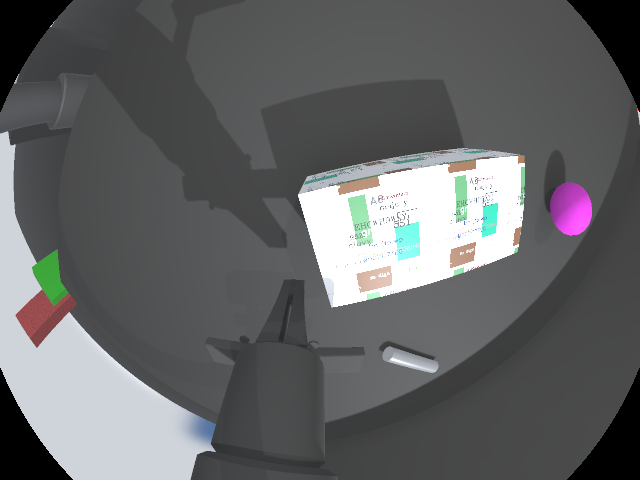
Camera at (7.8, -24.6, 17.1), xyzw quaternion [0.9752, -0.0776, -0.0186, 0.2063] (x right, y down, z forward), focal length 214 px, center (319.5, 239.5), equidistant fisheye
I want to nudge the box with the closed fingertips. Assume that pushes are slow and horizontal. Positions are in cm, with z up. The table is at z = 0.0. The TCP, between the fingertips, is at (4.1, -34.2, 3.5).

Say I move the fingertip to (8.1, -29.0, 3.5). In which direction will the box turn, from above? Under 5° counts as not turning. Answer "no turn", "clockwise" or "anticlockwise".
clockwise

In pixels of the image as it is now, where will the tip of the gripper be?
(336, 215)

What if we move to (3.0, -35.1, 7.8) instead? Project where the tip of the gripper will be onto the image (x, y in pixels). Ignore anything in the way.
(275, 336)

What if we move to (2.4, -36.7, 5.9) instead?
(276, 331)
